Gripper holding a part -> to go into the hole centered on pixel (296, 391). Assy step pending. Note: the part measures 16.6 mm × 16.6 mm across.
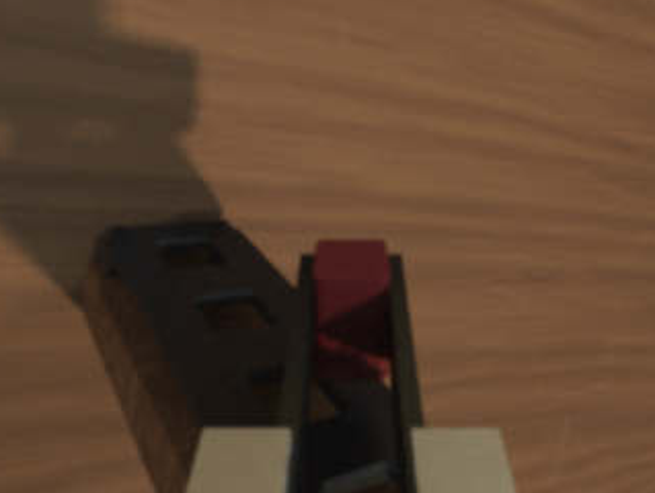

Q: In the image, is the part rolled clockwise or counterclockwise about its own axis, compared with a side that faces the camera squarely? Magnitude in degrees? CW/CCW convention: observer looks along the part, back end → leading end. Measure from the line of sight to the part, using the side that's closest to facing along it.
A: 0°
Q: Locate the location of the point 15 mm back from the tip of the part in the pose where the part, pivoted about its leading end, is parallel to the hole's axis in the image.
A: (362, 296)
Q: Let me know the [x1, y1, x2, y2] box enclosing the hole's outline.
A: [245, 362, 348, 426]
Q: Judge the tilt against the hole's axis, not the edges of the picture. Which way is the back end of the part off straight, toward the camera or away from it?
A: Toward the camera, by 8°.
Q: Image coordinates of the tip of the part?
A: (351, 355)
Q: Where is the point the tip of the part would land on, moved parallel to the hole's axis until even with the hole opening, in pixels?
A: (346, 381)
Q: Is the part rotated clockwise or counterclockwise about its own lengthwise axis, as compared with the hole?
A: clockwise
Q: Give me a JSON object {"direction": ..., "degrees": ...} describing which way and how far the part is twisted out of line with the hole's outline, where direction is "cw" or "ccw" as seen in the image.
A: {"direction": "cw", "degrees": 32}
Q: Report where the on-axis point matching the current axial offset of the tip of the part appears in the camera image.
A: (301, 364)
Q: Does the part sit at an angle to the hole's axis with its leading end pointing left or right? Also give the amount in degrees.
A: 10° right
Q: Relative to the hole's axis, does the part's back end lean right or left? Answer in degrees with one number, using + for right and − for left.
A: -10
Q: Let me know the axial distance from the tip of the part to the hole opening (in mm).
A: 6.6
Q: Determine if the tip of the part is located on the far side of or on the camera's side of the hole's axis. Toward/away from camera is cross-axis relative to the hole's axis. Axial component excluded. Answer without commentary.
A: far side
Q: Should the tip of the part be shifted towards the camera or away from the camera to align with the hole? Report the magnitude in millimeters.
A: 7.6 mm towards
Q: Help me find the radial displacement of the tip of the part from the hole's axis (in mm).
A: 13.1
